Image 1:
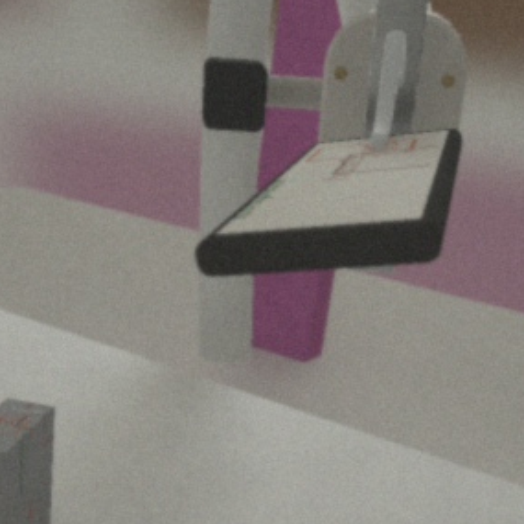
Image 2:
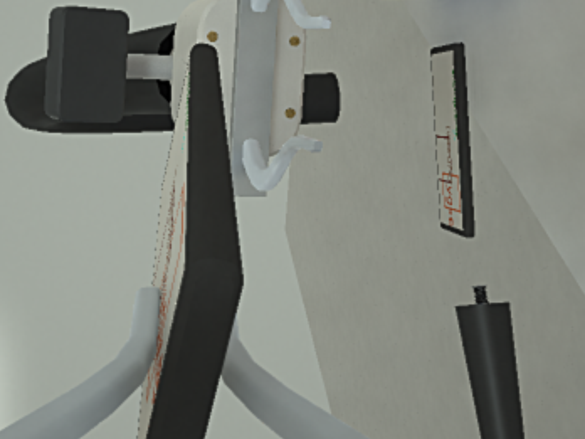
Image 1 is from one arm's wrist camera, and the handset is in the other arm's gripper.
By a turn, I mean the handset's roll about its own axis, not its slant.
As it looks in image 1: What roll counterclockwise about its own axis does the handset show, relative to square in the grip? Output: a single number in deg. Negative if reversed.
11

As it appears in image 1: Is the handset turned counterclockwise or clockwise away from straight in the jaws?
counterclockwise

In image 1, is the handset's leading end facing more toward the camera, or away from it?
toward
